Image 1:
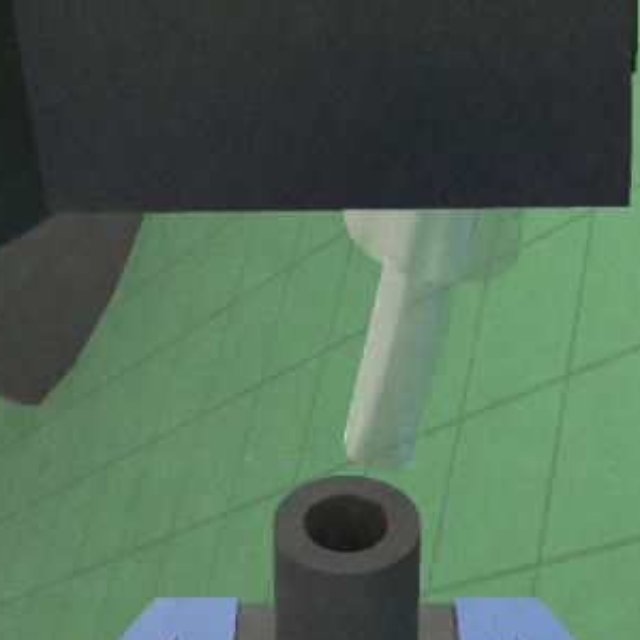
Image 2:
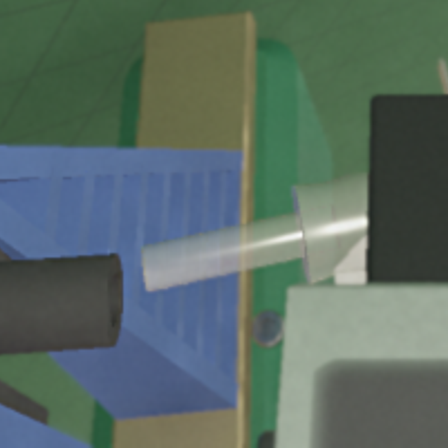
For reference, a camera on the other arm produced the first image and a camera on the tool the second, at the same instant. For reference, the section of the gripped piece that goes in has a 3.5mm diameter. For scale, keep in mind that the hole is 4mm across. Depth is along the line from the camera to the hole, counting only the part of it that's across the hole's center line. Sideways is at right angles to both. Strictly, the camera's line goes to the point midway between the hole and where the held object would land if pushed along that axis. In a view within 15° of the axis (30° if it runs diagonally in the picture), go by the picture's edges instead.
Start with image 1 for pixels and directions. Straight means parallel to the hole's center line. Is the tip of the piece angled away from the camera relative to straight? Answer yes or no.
yes
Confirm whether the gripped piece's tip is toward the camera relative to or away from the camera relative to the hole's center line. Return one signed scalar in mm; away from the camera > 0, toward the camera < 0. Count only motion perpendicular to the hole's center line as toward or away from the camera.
+2
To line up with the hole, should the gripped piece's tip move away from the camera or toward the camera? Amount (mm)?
toward, 2 mm
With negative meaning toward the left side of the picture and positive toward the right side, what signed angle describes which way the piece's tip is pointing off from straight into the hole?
-10°
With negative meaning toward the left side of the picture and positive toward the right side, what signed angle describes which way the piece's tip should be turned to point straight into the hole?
+10°
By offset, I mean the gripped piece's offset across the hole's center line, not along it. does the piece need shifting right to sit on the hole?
no
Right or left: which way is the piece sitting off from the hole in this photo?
right
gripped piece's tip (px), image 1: [379, 448]
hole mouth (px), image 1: [346, 522]
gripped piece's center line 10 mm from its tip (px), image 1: [420, 283]
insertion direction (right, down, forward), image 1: [0.00, 0.89, 0.47]
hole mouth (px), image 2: [115, 299]
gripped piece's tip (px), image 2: [144, 268]
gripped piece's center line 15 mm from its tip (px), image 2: [324, 228]
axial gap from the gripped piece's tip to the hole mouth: 3 mm
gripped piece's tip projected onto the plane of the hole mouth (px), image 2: [111, 271]
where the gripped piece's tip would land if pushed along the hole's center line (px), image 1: [378, 491]
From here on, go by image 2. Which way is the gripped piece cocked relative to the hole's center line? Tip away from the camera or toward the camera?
toward
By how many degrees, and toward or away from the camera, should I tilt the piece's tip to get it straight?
7 degrees, away from the camera.
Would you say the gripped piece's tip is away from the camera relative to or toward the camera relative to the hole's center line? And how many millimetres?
toward, 2 mm
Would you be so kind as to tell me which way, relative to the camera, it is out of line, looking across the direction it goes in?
Toward the camera
